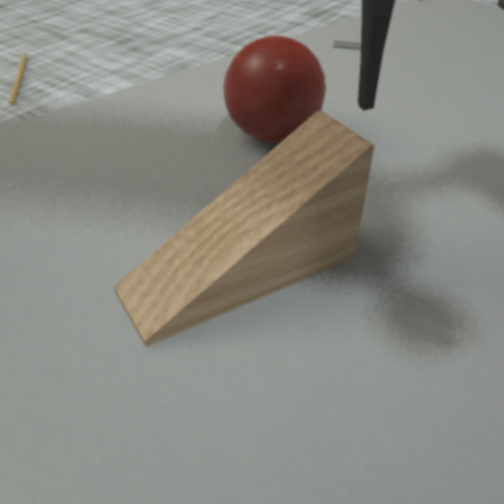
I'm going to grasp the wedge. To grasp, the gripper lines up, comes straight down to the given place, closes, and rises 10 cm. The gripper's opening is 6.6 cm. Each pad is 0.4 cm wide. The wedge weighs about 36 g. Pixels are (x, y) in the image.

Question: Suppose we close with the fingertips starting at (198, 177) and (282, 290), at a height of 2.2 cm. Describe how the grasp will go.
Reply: It's held firmly, and lifts cleanly.
